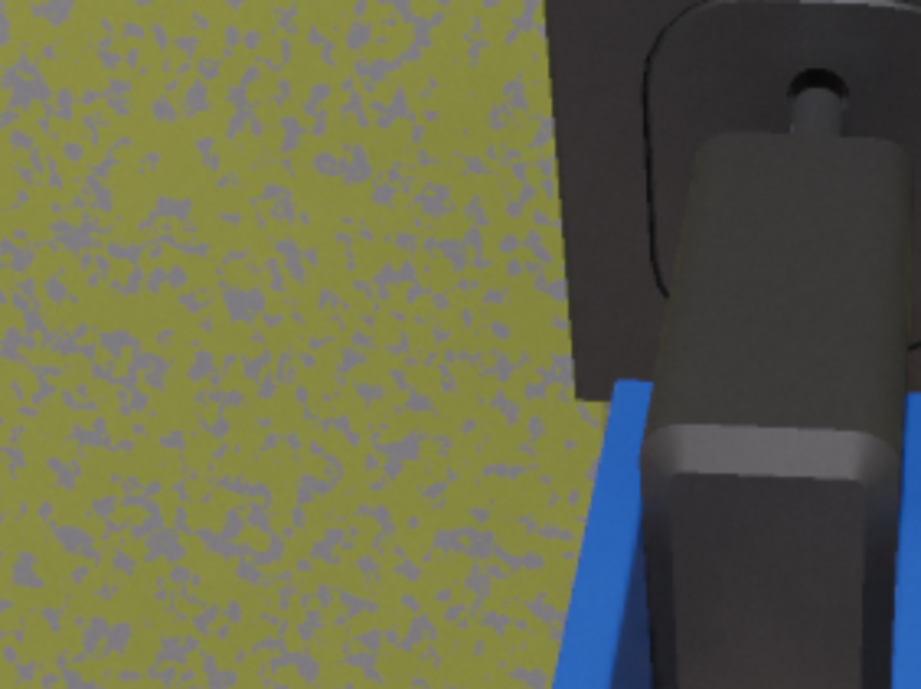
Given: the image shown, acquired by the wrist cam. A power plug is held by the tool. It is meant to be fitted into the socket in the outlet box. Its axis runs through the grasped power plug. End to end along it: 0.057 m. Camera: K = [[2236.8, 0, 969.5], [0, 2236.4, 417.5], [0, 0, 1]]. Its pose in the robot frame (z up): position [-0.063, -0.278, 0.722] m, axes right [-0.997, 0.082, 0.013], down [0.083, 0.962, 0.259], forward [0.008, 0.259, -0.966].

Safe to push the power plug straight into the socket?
Yes. It's lined up and straight, so push it straight in.
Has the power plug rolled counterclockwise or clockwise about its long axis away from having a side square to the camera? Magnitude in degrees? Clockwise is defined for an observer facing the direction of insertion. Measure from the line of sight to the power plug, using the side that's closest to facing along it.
Counterclockwise, 5°
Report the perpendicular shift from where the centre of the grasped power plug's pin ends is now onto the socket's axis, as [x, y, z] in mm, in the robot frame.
[0.2, 0.1, -0.1]
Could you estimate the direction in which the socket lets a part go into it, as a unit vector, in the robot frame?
[-0.05, -0.41, -0.91]
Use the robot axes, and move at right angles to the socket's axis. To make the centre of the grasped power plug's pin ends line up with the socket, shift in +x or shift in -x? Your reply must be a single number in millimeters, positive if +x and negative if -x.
0
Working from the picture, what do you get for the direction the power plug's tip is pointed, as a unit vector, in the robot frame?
[-0.05, -0.41, -0.91]
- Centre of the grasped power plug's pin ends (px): (818, 196)
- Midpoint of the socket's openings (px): (818, 184)
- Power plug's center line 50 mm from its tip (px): (776, 577)
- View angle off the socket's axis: 34°
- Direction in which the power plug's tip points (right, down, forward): [0.01, -0.64, 0.77]
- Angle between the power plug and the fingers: 0°
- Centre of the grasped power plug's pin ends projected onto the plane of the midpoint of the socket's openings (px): (819, 183)
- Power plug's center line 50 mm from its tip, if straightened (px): (777, 577)
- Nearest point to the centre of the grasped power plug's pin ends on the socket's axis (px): (816, 197)
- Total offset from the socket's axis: 0 mm
